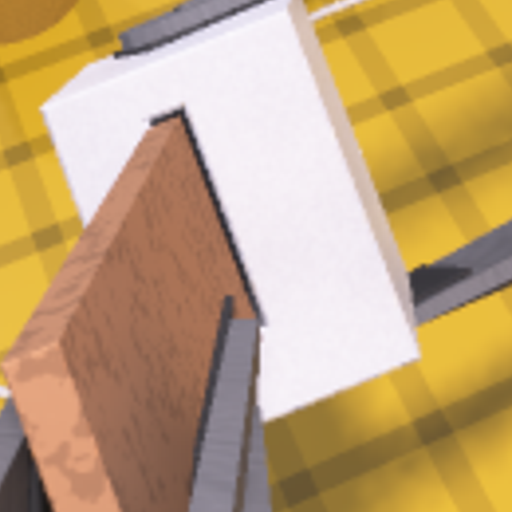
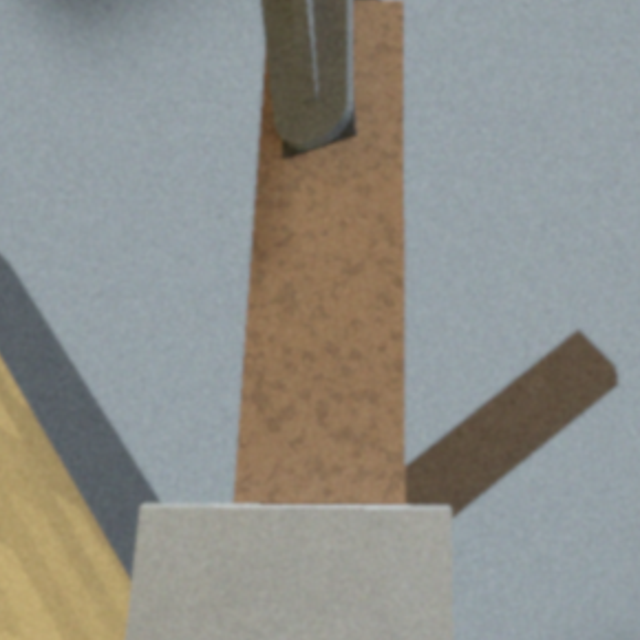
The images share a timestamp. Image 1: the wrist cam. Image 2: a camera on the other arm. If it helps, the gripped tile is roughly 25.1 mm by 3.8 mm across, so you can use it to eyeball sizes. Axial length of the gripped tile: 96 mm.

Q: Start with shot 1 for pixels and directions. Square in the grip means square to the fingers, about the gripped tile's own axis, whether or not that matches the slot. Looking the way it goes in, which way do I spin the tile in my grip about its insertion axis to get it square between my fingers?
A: Clockwise

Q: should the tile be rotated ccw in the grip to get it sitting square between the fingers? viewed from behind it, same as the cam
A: no

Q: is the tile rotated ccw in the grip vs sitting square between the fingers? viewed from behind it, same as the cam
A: yes
